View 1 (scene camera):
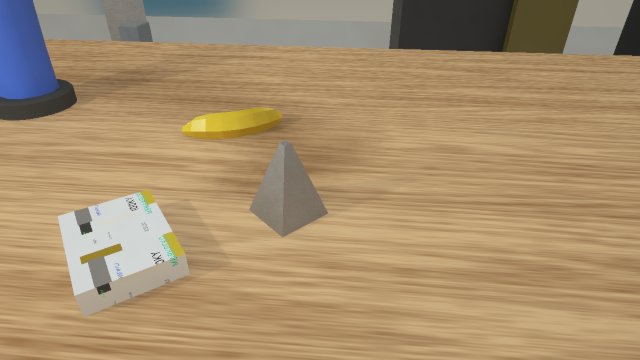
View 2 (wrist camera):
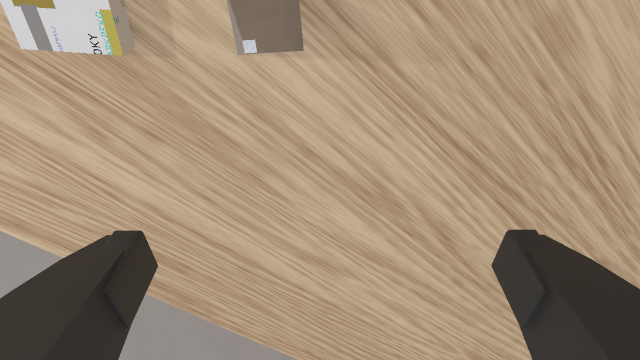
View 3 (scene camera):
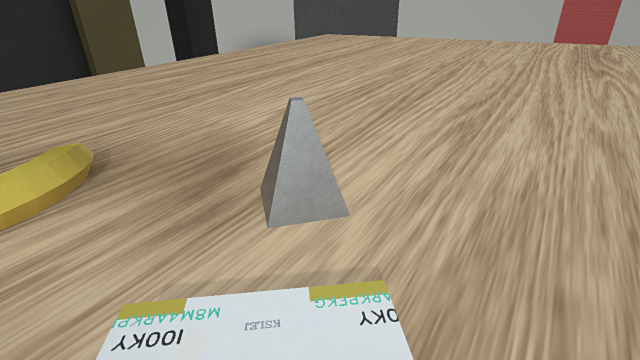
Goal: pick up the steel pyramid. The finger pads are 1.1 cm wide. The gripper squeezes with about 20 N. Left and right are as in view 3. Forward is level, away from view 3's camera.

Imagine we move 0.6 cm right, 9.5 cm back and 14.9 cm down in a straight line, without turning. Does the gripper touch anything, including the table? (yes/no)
yes
